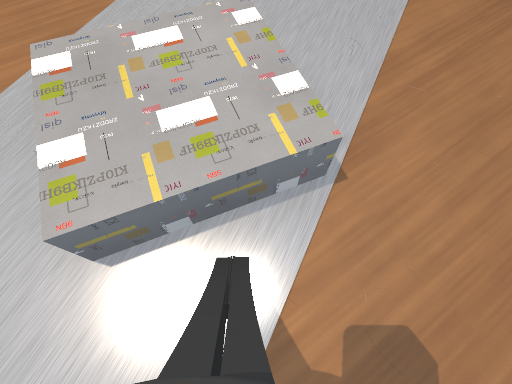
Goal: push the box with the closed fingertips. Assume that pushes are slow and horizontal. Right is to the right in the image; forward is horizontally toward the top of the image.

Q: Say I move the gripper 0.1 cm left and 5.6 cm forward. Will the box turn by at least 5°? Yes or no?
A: Yes
